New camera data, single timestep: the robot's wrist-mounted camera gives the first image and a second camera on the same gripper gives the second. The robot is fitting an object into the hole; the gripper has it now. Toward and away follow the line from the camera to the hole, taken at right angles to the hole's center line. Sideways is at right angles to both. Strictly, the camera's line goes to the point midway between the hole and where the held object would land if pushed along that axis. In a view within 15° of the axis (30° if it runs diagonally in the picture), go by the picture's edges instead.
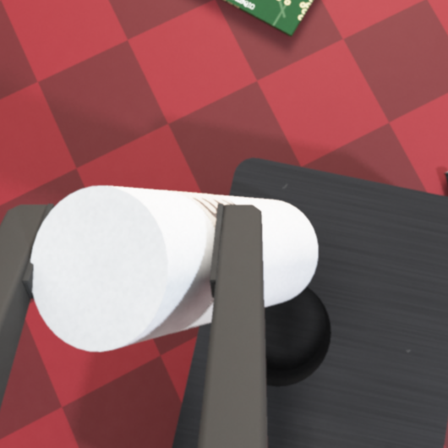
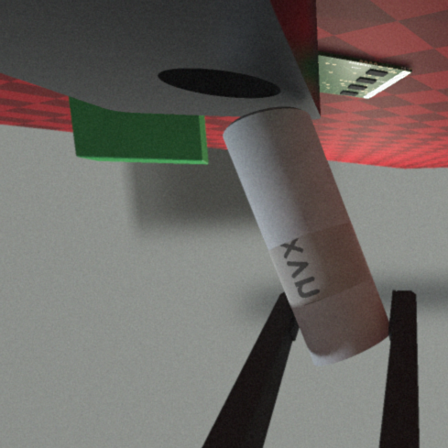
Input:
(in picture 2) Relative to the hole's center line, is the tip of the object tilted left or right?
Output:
left
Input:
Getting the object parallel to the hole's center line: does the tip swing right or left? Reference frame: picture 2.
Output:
right
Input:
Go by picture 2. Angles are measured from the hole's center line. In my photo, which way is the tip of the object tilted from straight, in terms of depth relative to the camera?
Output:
Away from the camera
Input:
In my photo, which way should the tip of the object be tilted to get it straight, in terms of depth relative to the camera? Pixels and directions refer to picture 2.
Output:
Toward the camera
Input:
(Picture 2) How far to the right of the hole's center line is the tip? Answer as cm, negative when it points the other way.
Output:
0.86
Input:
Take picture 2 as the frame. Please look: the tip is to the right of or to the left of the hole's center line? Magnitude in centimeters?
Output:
0.86 cm right
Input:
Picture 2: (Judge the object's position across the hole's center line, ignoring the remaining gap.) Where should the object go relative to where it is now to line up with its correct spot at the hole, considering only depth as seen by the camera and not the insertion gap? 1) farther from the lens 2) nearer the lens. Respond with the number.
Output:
2
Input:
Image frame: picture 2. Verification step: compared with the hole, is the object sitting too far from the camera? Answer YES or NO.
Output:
YES
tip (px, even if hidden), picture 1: (271, 251)
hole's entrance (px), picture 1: (279, 331)
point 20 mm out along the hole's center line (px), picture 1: (276, 338)
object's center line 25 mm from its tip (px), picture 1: (219, 255)
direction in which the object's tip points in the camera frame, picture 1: [0.33, 0.13, 0.93]
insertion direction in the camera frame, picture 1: [-0.01, 0.22, 0.98]
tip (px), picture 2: (267, 124)
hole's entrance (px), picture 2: (223, 85)
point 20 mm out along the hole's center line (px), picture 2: (230, 181)
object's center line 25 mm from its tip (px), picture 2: (303, 215)
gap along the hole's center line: 0.50 cm
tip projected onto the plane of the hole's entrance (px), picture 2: (266, 103)
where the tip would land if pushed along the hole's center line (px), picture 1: (272, 252)
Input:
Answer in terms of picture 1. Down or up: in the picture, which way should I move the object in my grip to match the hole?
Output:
down
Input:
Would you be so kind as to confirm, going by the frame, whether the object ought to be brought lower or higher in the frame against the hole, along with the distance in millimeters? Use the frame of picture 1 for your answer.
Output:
Lower, 16.9 mm
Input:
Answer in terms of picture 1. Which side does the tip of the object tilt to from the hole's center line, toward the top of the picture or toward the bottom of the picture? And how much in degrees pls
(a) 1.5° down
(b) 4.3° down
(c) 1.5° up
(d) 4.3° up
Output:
d
